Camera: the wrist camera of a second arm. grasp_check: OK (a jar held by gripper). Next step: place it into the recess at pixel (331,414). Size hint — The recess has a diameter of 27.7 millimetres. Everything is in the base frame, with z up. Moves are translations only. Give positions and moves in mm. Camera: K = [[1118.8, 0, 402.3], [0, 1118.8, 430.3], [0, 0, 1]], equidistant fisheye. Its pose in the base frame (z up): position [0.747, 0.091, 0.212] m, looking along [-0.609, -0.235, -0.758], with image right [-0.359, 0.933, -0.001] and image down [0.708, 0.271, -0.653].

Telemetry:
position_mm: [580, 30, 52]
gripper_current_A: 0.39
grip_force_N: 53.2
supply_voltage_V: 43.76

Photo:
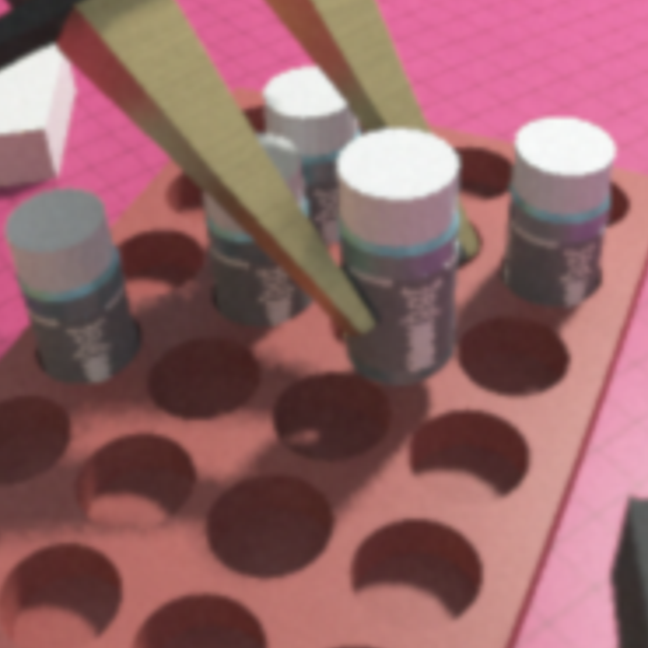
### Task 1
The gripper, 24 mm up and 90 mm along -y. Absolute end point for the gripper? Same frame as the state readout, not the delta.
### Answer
[580, -60, 76]

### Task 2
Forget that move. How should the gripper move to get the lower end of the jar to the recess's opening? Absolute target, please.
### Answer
[596, 20, 43]
